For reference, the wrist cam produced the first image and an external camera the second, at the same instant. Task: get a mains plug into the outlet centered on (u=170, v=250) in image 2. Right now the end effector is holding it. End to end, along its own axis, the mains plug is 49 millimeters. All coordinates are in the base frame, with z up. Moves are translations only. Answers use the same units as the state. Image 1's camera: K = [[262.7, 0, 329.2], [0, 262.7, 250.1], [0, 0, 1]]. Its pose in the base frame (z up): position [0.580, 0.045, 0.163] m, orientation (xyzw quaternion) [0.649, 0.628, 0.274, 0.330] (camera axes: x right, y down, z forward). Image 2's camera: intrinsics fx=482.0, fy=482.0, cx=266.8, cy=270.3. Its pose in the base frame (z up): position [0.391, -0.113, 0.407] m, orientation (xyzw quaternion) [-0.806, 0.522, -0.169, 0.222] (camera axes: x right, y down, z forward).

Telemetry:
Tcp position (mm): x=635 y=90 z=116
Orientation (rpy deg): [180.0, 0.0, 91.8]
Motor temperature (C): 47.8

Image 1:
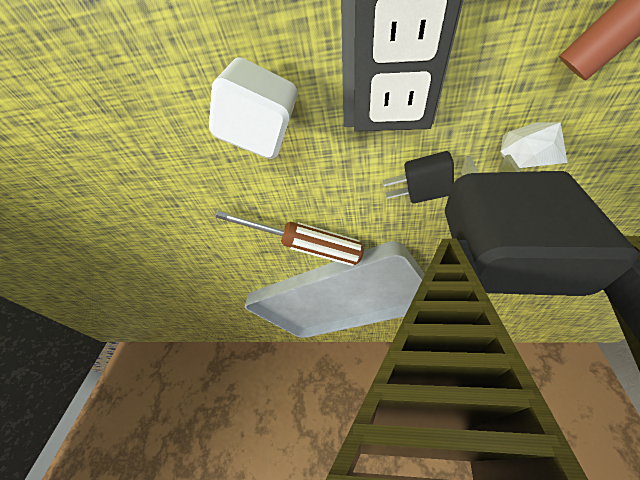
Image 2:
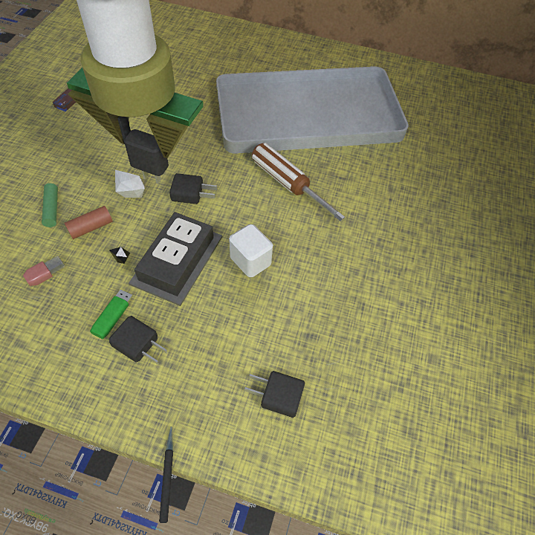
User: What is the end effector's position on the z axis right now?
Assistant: 116
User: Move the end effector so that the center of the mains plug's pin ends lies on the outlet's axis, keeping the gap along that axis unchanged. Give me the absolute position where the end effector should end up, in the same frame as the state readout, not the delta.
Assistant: x=611 y=68 z=116
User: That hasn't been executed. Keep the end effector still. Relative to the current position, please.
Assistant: x=0 y=0 z=0
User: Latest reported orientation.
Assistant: [180.0, 0.0, 91.8]
